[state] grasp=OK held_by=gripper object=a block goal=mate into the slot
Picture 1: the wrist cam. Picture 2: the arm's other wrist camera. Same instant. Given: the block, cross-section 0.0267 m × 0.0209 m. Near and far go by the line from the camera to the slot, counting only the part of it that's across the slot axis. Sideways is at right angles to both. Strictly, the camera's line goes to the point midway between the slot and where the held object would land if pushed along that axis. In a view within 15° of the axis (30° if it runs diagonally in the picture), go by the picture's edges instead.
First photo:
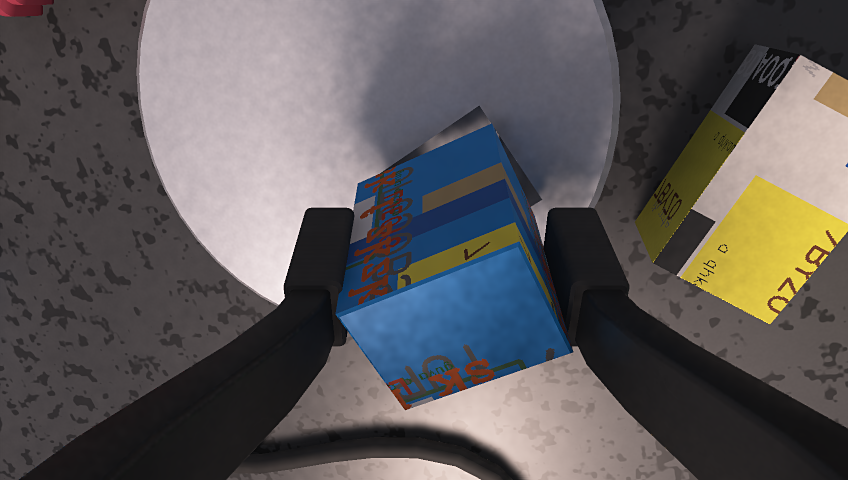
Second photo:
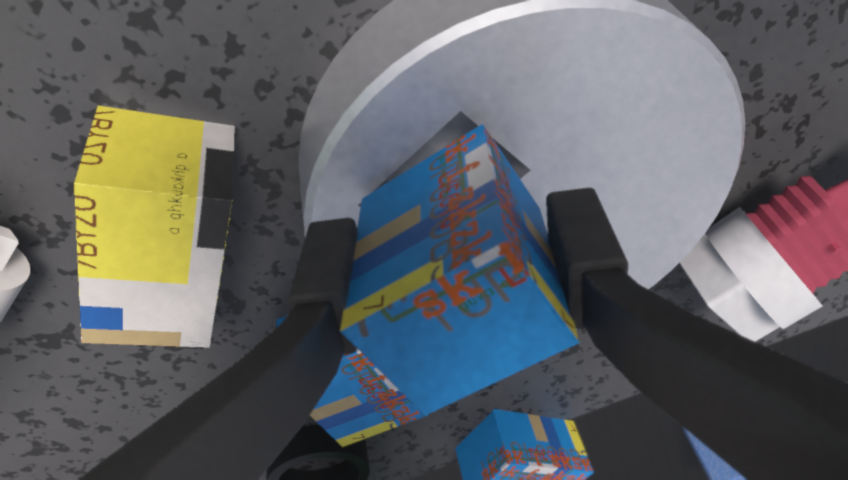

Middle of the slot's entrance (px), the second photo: [445, 187]
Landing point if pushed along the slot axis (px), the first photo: [450, 191]
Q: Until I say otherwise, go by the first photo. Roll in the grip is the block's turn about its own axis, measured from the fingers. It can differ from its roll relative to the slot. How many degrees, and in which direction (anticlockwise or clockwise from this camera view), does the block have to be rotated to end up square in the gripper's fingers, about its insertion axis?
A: 26.2°, clockwise
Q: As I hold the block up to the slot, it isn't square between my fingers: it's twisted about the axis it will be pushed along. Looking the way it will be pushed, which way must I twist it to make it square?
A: Clockwise
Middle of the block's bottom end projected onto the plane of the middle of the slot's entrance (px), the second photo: [446, 187]
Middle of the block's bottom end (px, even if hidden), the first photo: [447, 198]
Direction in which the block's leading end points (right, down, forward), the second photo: [0.00, -0.55, 0.84]
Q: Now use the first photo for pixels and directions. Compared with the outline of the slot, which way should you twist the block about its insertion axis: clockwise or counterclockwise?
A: Twist it counterclockwise.
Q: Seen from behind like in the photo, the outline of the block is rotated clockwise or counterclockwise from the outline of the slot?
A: clockwise
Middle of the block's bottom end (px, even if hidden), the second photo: [451, 202]
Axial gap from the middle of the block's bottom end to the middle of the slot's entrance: 4.6 mm
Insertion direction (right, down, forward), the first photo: [0.16, -0.35, 0.92]
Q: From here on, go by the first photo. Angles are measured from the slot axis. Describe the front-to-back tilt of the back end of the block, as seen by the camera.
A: Leaning away from the camera
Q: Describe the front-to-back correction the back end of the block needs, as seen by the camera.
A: Leaning toward the camera
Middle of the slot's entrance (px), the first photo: [451, 191]
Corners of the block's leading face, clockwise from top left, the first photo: [361, 183], [490, 125], [531, 213], [409, 263]
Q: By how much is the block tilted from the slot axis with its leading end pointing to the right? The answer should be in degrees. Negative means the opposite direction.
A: -13.0
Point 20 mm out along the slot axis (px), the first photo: [437, 225]
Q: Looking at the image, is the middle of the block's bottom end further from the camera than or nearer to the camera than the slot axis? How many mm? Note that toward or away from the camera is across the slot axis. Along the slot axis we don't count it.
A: Further, 0.1 mm
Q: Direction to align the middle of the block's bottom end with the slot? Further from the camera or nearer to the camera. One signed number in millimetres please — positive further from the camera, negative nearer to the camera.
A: -0.1
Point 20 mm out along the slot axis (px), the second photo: [469, 259]
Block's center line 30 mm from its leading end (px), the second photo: [458, 300]
